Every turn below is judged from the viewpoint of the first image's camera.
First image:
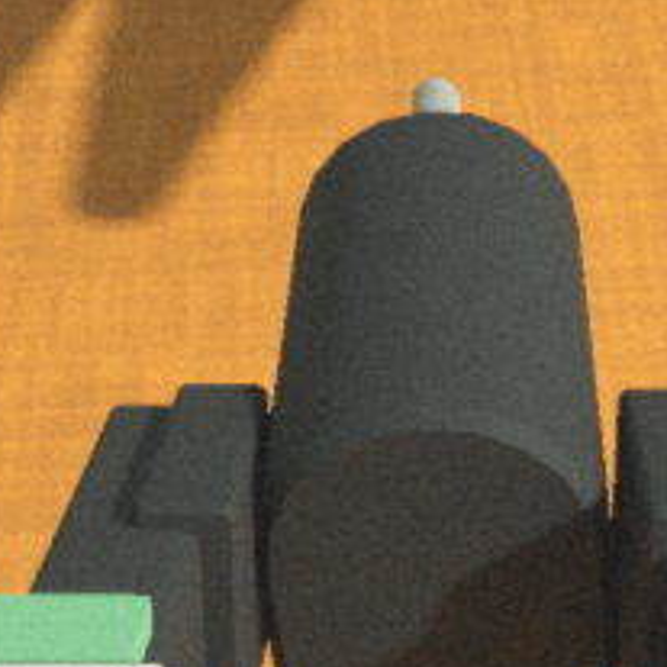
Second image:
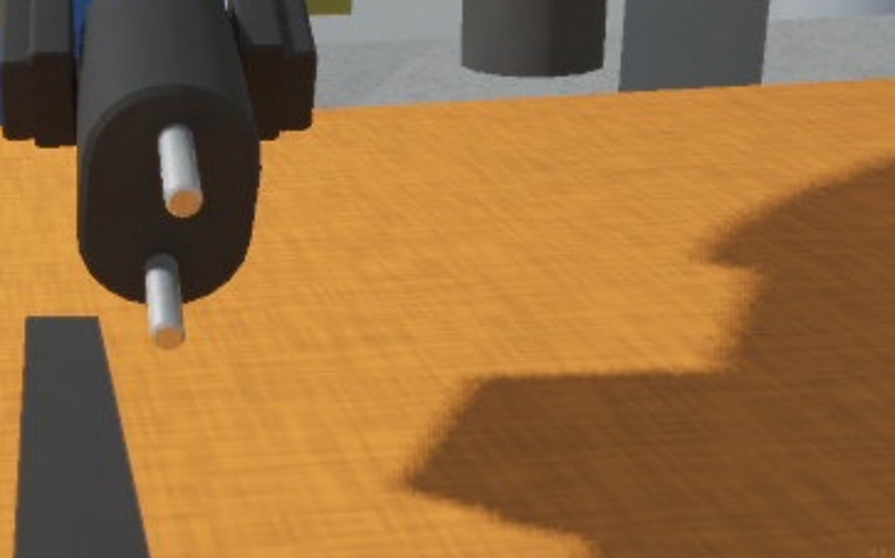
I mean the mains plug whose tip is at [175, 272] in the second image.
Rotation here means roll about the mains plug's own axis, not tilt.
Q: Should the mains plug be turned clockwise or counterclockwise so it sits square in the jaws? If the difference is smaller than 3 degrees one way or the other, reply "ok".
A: clockwise
